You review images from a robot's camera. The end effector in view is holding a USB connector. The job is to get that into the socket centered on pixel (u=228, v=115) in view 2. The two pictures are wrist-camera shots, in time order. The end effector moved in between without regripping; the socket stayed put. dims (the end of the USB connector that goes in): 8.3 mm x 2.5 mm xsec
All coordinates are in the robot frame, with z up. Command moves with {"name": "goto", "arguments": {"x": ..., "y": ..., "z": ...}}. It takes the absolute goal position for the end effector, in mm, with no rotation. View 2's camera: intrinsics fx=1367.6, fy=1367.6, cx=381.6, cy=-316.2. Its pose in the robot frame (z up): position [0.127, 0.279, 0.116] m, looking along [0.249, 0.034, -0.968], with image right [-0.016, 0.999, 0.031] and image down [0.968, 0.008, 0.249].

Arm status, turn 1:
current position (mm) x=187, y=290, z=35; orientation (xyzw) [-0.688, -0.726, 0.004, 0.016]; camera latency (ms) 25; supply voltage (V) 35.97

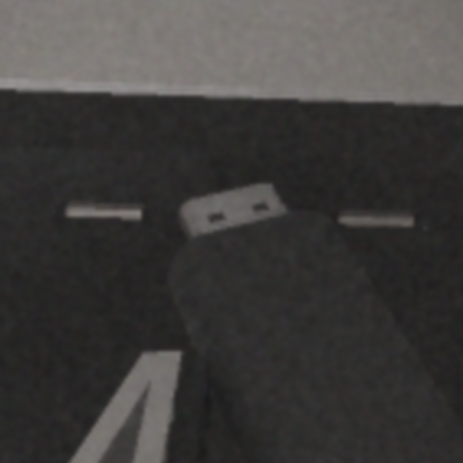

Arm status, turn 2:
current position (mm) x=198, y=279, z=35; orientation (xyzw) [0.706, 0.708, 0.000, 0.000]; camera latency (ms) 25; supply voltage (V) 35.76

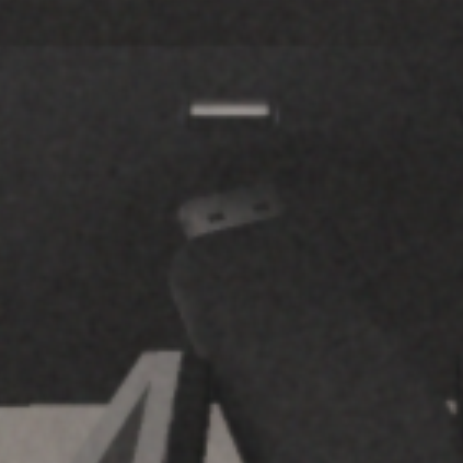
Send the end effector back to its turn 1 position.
{"name": "goto", "arguments": {"x": 187, "y": 290, "z": 35}}

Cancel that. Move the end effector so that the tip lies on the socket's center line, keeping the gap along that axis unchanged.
{"name": "goto", "arguments": {"x": 195, "y": 279, "z": 35}}

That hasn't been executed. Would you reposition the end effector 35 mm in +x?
{"name": "goto", "arguments": {"x": 233, "y": 279, "z": 35}}
